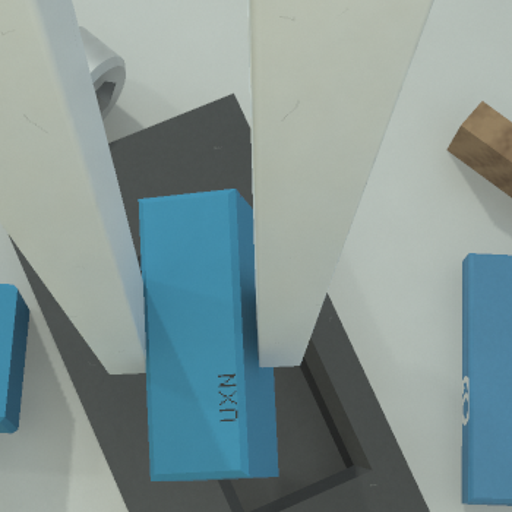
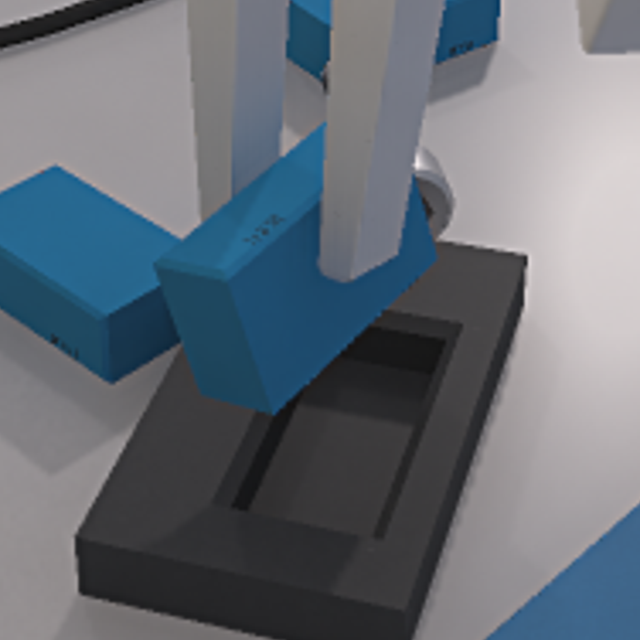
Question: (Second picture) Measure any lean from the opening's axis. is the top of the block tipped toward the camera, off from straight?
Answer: no

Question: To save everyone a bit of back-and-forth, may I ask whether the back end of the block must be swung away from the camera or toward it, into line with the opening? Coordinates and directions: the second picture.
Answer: Toward

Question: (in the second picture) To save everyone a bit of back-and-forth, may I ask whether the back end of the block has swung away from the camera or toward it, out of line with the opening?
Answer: Away

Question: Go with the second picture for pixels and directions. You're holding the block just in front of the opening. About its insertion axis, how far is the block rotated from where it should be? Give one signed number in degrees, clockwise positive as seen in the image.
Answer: +22°

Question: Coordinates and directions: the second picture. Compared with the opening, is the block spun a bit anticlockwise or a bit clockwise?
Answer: clockwise

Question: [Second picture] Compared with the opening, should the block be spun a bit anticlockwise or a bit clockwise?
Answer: anticlockwise

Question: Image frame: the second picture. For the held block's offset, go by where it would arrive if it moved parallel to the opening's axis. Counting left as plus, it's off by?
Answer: 2.7 mm

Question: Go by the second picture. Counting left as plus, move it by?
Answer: -2.7 mm

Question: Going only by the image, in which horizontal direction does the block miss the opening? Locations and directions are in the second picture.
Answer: Leftward

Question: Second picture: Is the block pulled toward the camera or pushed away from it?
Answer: pushed

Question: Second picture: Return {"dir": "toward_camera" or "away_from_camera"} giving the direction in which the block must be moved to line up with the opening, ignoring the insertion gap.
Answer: {"dir": "toward_camera"}

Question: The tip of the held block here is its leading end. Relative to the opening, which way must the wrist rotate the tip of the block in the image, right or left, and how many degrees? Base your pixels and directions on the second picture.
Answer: Left, 16 degrees
